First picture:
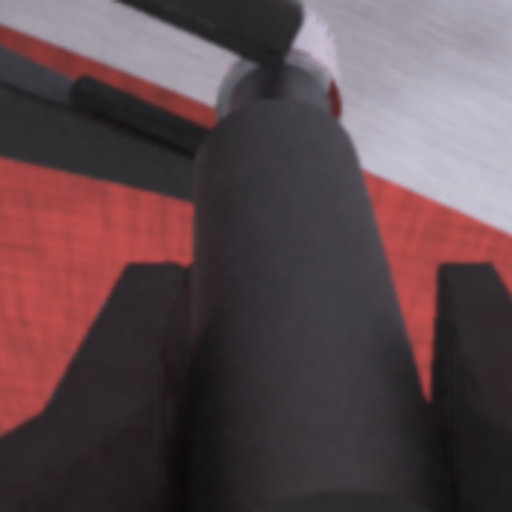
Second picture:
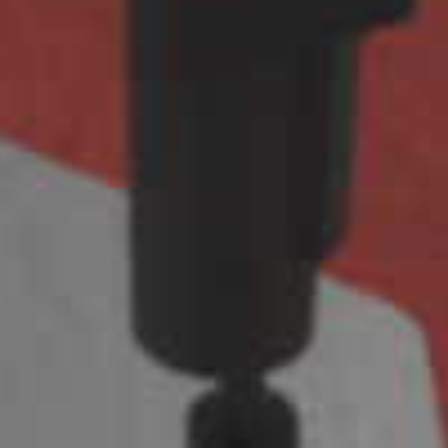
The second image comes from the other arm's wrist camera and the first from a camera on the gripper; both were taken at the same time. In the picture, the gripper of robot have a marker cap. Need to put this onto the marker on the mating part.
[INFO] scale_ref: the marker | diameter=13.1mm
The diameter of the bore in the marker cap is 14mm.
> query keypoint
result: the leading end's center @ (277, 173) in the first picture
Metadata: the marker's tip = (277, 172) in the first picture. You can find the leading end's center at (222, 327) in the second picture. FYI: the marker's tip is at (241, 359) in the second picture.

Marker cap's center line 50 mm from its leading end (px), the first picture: (320, 508)
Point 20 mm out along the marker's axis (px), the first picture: (276, 253)
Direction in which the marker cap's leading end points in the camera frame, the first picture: [-0.09, -0.60, 0.80]
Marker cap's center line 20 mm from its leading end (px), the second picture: (226, 138)
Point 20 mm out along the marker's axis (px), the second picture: (239, 190)
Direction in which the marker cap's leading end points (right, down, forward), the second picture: [-0.01, 0.86, 0.52]
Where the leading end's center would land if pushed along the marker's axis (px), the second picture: (223, 365)
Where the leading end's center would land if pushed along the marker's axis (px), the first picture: (277, 156)
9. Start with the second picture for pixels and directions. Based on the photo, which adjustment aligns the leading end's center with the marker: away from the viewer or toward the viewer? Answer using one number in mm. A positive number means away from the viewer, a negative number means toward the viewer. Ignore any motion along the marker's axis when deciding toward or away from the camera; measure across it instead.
0.8
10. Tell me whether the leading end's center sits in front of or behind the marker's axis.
In front
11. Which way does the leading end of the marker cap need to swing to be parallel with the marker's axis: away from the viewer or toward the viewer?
Away
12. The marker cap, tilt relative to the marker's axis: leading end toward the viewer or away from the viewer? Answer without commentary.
Toward
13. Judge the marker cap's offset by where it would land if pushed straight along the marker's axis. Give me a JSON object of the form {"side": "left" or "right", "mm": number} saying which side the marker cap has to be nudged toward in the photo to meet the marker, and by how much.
{"side": "right", "mm": 1.7}
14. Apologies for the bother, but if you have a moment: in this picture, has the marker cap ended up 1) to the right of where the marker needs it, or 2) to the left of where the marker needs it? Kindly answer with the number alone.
2
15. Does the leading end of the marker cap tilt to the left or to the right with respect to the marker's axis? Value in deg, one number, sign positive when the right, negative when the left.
-2
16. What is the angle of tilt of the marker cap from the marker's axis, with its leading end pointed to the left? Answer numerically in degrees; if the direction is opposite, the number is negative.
2
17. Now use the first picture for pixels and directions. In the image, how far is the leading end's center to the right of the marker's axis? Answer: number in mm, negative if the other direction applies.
-0.1
